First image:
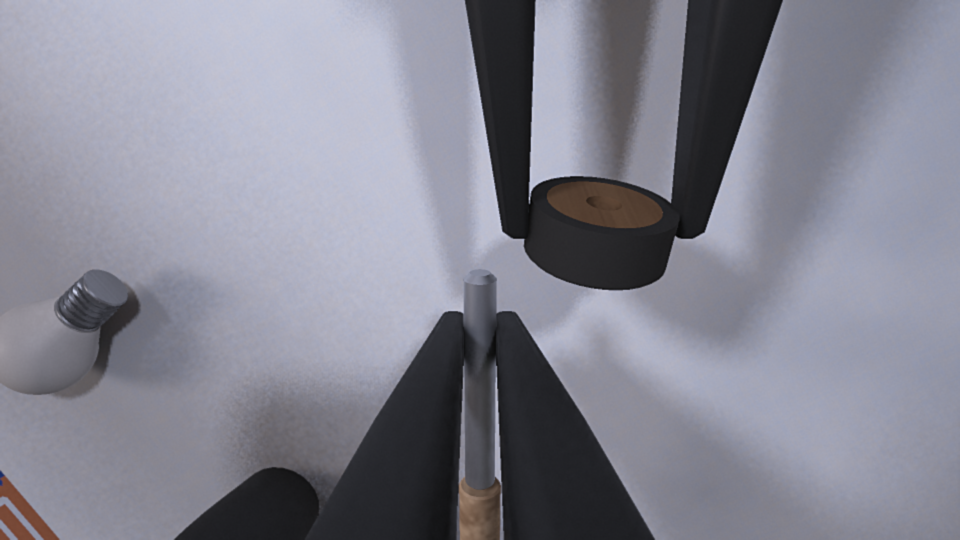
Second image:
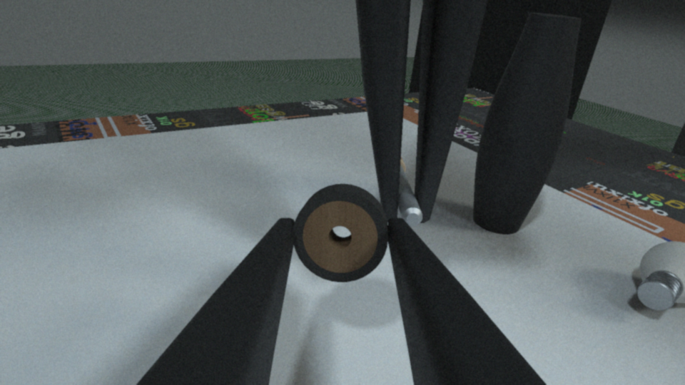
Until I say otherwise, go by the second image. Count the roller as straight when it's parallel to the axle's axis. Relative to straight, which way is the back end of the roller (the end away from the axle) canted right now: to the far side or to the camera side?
Camera side

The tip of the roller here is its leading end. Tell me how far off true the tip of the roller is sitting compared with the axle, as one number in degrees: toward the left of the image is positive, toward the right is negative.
-3.2°

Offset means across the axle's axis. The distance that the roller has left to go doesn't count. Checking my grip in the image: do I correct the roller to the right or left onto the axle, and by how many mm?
Right, 29.3 mm

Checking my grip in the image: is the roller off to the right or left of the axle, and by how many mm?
Left, 29.3 mm
